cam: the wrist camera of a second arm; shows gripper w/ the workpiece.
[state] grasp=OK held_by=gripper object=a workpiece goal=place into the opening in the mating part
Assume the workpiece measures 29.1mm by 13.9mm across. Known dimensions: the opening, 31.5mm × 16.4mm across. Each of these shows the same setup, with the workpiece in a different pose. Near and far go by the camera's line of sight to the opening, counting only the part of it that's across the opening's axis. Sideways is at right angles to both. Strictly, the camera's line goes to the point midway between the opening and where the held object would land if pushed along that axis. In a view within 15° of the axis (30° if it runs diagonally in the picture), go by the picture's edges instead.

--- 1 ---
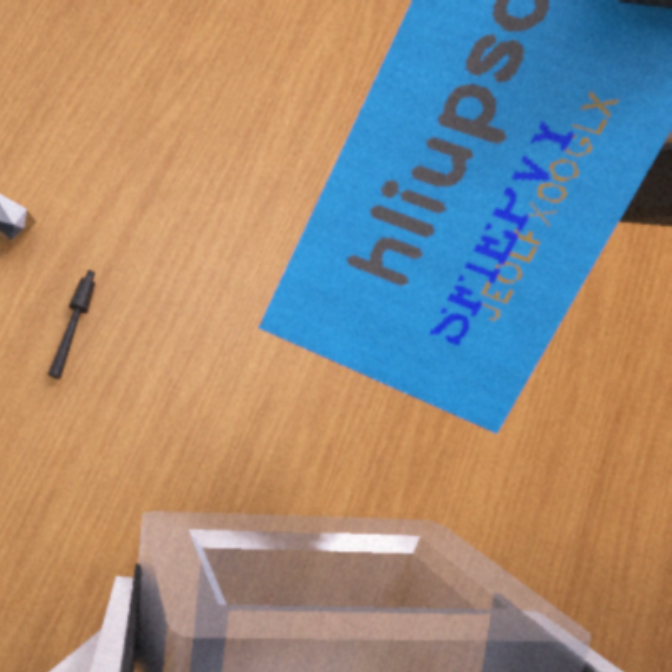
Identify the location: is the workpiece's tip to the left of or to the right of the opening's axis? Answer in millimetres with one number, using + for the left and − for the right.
-0.8

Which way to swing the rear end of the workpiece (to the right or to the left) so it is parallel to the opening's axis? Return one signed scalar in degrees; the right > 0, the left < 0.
-18

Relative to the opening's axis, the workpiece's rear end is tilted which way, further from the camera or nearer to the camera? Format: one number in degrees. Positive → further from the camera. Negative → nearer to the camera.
+7

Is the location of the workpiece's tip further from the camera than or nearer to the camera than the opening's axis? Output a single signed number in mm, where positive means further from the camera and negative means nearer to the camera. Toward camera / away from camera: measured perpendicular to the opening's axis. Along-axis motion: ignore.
+3.5

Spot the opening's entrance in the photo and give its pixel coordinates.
(333, 565)

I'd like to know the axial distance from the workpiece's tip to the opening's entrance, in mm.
24.9 mm

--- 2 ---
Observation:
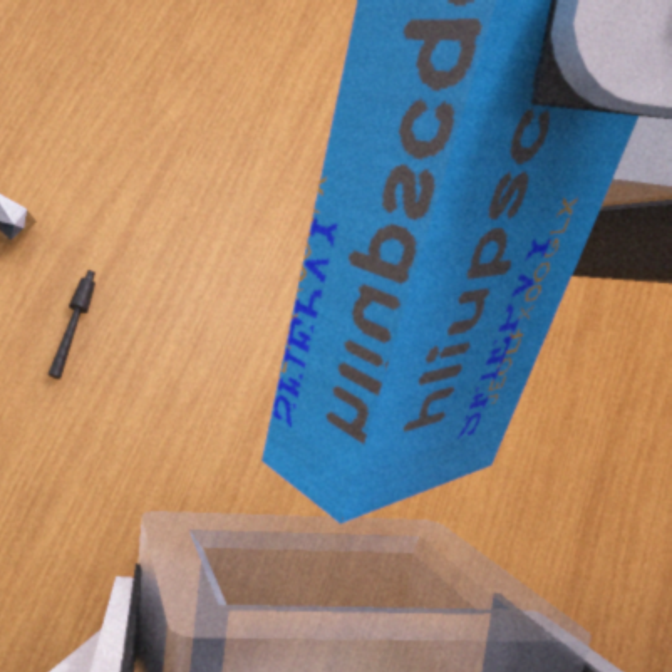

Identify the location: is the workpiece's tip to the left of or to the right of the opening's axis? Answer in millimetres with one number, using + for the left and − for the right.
-3.6

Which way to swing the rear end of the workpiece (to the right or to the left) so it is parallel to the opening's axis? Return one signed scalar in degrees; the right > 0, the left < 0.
-6

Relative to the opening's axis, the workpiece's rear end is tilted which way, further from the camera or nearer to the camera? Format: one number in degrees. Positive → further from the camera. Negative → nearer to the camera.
-15

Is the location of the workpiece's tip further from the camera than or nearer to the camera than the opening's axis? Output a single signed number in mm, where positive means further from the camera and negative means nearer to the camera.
+6.0

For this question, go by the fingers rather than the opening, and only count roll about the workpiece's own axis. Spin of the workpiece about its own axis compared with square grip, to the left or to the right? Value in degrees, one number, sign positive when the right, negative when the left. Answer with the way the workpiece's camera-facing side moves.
+26

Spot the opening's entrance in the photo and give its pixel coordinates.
(333, 565)

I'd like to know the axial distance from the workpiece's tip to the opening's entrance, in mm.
13.0 mm

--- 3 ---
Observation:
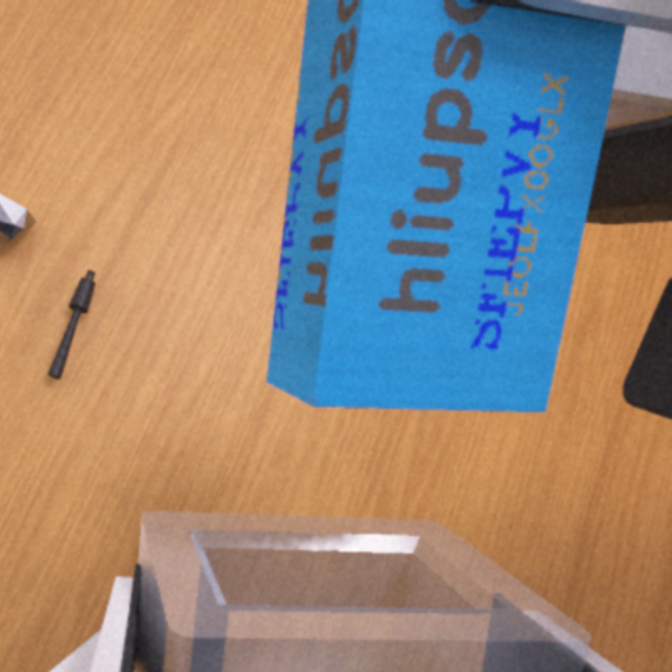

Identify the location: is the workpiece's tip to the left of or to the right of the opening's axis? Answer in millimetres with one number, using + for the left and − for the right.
-4.5

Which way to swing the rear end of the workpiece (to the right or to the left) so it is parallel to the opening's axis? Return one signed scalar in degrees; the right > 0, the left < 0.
+1

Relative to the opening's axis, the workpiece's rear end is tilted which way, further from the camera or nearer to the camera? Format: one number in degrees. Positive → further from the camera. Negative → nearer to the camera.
0

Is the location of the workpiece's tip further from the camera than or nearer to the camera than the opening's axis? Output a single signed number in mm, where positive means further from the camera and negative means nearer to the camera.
+2.0

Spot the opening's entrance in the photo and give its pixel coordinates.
(333, 565)

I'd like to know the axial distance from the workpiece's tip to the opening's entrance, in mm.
23.1 mm

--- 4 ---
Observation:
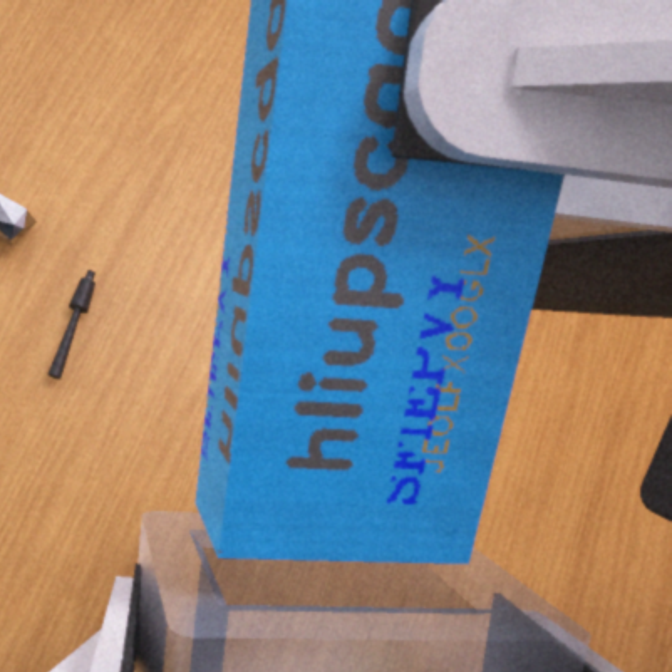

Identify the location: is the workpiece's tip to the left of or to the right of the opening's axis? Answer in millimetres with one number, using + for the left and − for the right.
+1.9

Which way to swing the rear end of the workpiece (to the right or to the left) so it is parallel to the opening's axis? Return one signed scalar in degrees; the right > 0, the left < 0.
-1

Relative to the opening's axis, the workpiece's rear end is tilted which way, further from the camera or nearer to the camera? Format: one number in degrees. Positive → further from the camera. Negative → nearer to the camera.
-3

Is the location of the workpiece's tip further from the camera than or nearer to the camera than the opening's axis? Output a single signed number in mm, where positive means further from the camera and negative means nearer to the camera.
-5.6

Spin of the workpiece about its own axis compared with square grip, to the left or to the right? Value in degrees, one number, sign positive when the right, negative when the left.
0

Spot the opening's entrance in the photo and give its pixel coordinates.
(333, 565)

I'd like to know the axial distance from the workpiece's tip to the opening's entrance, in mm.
6.6 mm

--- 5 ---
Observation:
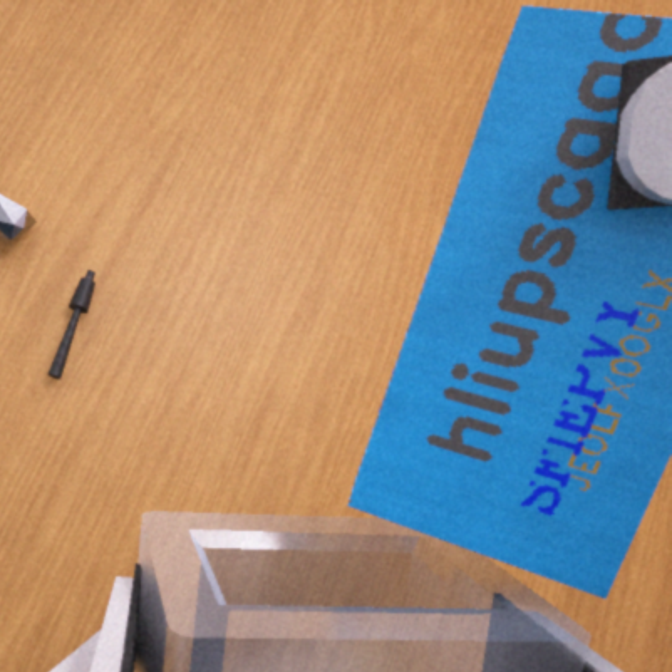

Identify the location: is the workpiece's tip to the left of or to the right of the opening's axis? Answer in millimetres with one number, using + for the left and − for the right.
-14.5

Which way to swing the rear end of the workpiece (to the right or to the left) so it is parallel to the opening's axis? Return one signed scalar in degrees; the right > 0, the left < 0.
-9

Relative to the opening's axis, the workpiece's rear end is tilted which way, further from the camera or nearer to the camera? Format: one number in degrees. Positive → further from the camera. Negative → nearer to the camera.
+5

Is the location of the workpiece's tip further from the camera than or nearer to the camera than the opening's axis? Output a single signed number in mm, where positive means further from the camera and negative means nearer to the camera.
+8.0

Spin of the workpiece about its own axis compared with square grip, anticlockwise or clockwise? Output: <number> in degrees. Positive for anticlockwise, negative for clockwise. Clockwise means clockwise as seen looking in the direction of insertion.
-11

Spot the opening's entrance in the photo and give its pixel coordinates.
(333, 565)

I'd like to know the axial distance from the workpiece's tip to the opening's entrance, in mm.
5.3 mm
